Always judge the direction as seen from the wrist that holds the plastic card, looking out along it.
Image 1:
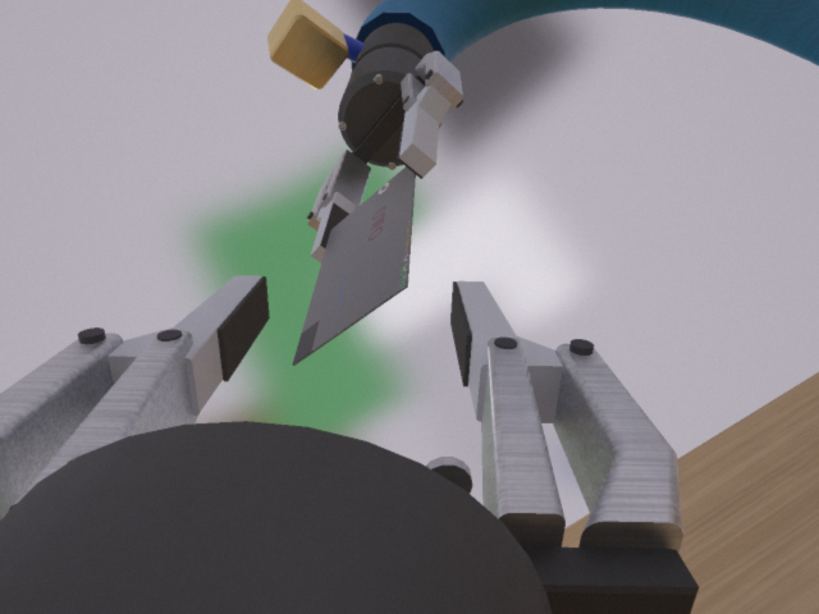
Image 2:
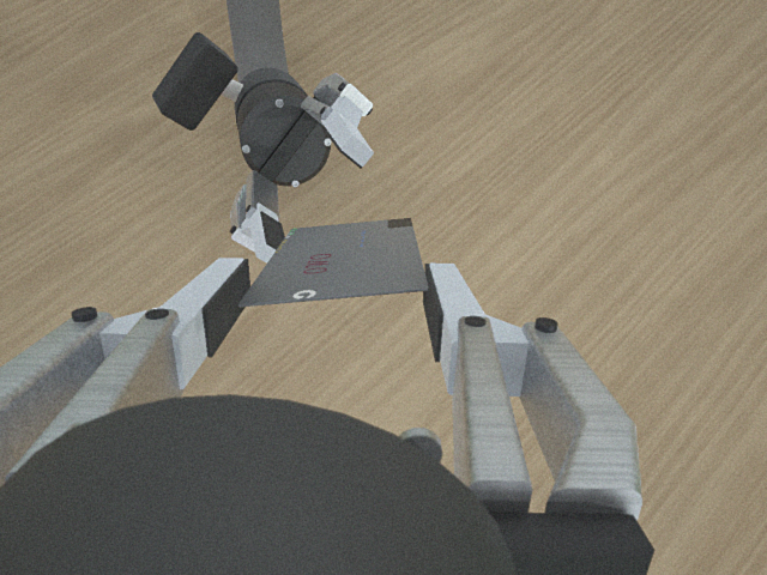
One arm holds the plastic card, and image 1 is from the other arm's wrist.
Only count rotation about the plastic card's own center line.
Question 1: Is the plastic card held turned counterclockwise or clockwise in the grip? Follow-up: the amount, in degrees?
Counterclockwise, 6.8°
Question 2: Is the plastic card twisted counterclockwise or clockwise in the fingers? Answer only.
Counterclockwise
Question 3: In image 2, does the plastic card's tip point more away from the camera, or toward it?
Away
